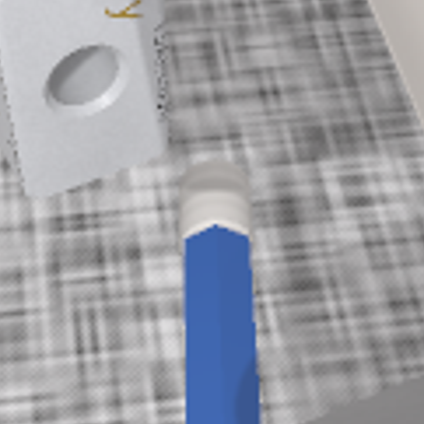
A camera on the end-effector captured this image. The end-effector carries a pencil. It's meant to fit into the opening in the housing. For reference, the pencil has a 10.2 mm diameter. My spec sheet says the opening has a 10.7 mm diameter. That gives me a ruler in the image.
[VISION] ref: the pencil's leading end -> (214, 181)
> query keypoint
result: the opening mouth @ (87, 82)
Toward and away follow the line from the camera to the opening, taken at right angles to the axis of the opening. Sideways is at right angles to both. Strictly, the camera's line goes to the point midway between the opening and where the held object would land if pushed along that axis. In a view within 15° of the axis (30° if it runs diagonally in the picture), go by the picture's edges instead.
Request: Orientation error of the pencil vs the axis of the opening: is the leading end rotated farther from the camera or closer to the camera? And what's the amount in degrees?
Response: 15° farther

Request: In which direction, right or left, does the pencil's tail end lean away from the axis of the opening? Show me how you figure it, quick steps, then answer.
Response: Leading end at (214, 181)
30 mm back along its center line: (220, 342)
If it were straight, that would be at (317, 336)
The difference has a component of 84.7 px left
At about 7.79 px/mm, that's 84.7 / 7.79 = 10.9 mm
Its tail end leans asin(10.9 / 30) = 21° that way, so its leading end points right
=> Left

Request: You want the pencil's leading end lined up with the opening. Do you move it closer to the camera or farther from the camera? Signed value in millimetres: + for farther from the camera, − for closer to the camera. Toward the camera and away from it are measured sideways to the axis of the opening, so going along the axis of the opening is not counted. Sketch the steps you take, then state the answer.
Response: Leading end at (214, 181), opening at (87, 82)
Gap along the axis ≈ 15.3 mm
Pushed straight in, it lands at (169, 113)
Its miss has a component of 71.2 px farther from the camera
Scale that way ≈ 4.56 px/mm
Offset = 71.2 / 4.56 = 15.6 mm
=> -15.6

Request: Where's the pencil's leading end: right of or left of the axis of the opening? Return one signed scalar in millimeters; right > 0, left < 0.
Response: 7.5

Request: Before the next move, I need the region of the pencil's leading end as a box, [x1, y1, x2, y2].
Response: [186, 160, 242, 201]

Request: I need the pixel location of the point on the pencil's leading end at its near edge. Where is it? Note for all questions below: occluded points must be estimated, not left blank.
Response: (205, 161)

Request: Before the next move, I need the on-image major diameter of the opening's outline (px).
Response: 75

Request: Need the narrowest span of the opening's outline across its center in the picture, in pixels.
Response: 52

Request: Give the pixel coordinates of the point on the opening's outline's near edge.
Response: (72, 59)

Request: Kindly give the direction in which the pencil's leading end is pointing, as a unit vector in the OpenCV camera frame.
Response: [0.01, -0.71, 0.70]

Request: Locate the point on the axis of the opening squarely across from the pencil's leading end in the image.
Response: (131, 153)
